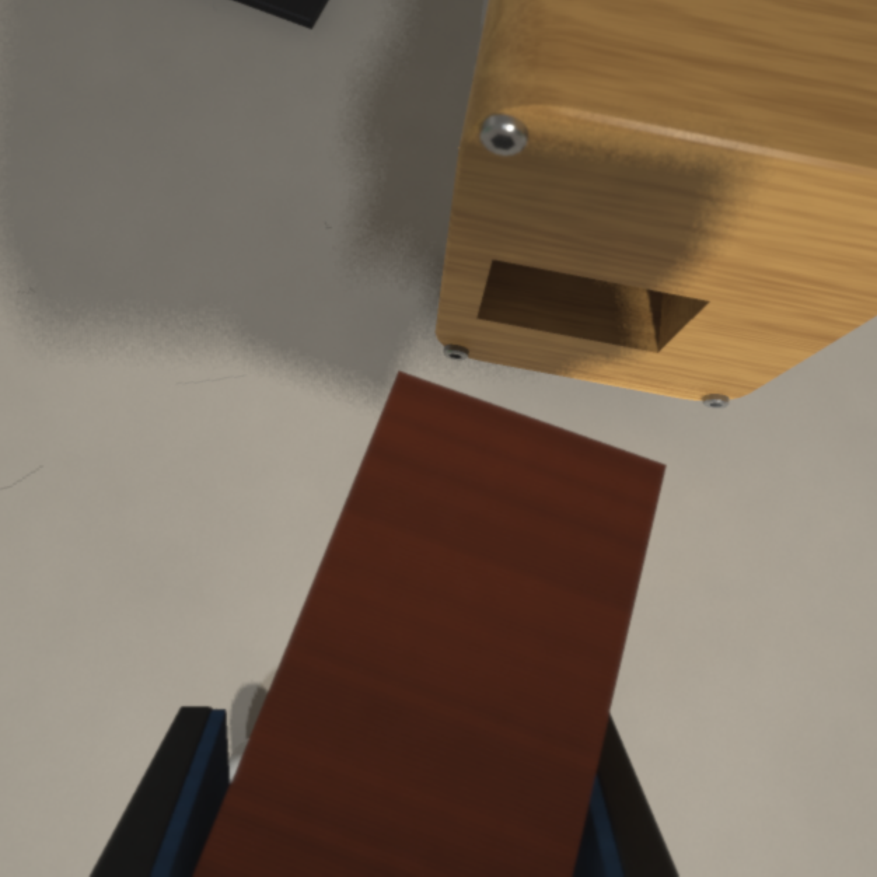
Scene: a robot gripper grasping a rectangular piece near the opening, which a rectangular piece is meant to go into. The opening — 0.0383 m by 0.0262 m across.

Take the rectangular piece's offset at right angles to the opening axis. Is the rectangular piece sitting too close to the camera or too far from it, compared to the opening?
Too close
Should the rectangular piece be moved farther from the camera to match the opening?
Yes
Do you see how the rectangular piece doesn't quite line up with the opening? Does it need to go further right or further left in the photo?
It needs to go further right.
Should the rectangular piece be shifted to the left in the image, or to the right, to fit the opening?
It should be shifted to the right.
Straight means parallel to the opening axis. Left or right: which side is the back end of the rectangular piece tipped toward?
Left
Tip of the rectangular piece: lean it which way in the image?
Left
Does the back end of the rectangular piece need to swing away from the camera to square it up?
Yes
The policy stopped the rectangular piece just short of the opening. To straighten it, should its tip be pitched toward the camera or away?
Its tip should be pitched toward the camera.
